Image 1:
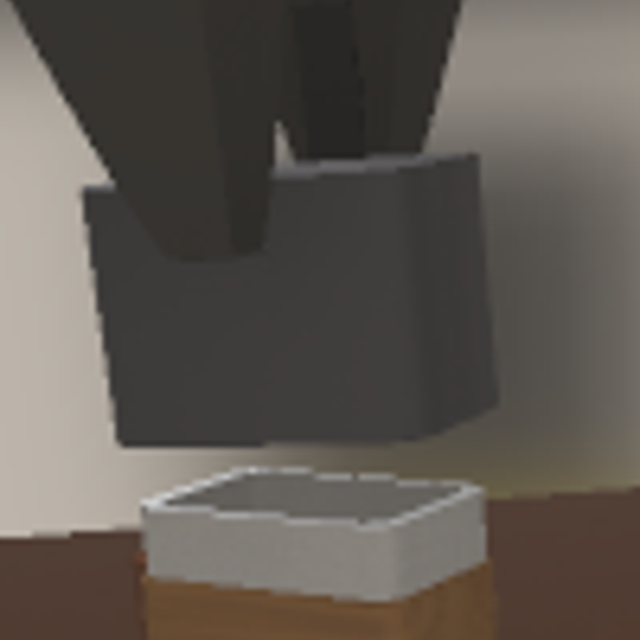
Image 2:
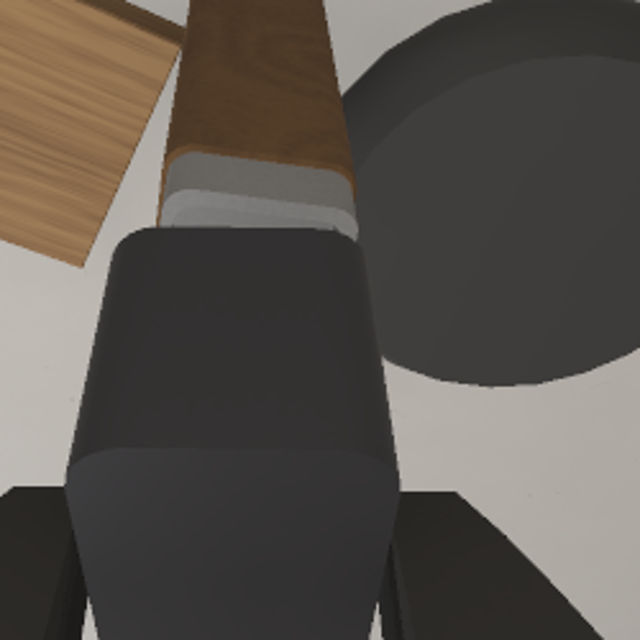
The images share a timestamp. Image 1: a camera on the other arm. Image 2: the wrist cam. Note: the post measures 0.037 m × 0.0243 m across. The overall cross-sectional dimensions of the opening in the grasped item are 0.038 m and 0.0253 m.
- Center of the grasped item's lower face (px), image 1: (311, 424)
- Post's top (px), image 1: (312, 496)
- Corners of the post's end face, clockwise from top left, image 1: (128, 505), (246, 466), (494, 486), (387, 529)
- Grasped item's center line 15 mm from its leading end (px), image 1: (296, 297)
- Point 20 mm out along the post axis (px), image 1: (299, 329)
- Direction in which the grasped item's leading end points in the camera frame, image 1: [0.08, 0.94, 0.33]
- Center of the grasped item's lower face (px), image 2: (239, 357)
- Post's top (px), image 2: (242, 313)
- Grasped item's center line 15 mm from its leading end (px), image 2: (236, 457)
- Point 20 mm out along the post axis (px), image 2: (240, 430)
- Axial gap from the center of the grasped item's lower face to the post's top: 8.6 mm
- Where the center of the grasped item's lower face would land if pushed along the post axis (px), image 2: (240, 311)
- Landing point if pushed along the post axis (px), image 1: (316, 495)
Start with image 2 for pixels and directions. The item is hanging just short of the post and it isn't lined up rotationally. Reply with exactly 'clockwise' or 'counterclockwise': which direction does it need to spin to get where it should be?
clockwise
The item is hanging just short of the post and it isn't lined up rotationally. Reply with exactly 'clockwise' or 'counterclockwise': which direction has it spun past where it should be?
counterclockwise
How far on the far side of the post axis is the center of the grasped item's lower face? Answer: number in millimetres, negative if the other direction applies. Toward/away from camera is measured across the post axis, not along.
-0.4
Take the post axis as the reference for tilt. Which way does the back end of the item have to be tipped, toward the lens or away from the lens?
Toward the lens
